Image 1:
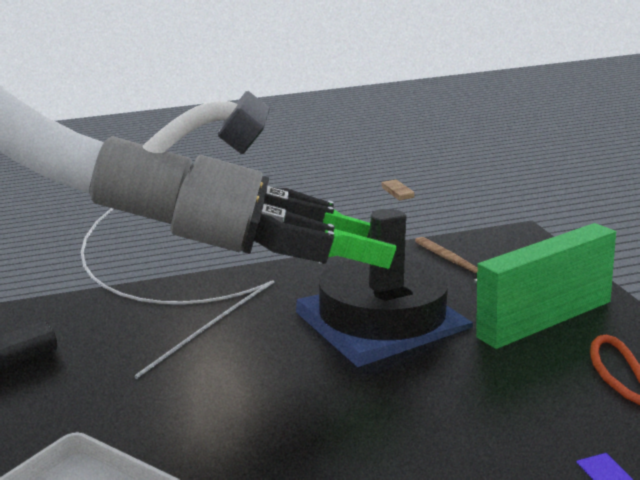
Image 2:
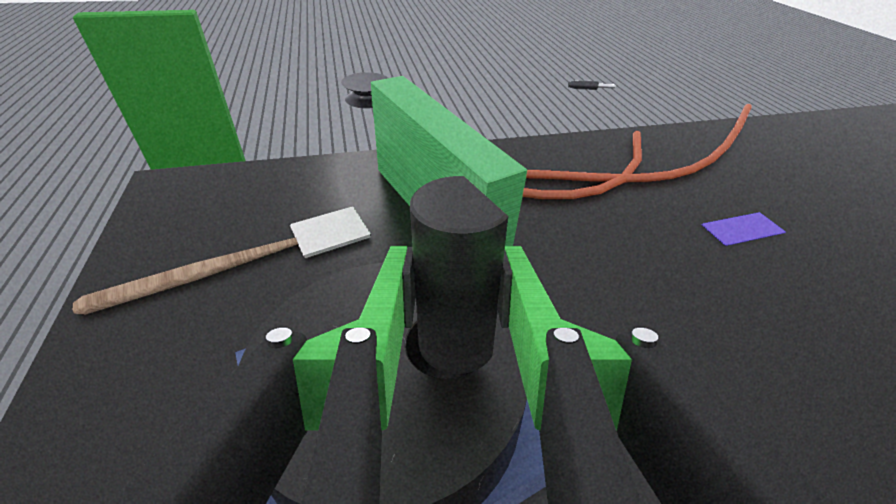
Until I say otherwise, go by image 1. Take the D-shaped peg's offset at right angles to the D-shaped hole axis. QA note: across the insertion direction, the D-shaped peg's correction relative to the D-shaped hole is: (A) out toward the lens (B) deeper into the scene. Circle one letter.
B
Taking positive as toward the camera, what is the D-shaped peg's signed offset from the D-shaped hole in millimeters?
+4 mm
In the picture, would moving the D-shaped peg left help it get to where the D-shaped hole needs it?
No
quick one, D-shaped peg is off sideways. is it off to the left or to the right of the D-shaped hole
to the left
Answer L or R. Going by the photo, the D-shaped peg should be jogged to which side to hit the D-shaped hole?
R
